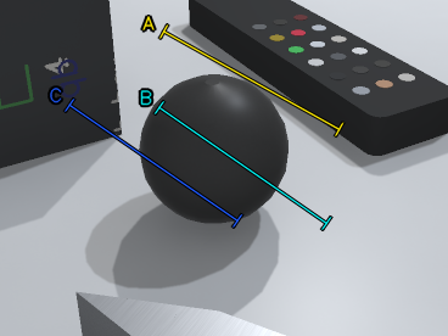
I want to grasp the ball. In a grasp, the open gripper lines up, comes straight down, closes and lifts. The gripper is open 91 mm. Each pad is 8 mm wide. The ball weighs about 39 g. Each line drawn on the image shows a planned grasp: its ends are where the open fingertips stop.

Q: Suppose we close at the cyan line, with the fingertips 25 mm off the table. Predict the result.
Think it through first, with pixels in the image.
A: Open fingertips: [159, 107] and [326, 223]
Way in: clear.
The fingers overlap it by 25 mm from their tips.
Width at the pads: 49 mm
Once gripped, the pads press on it head-on.
Weight: about 39 g
Center of mass: [214, 148], 1 mm horizontally from the middle of where it's gripped
The pads can hold that.
Answer: It's held firmly, and lifts cleanly.
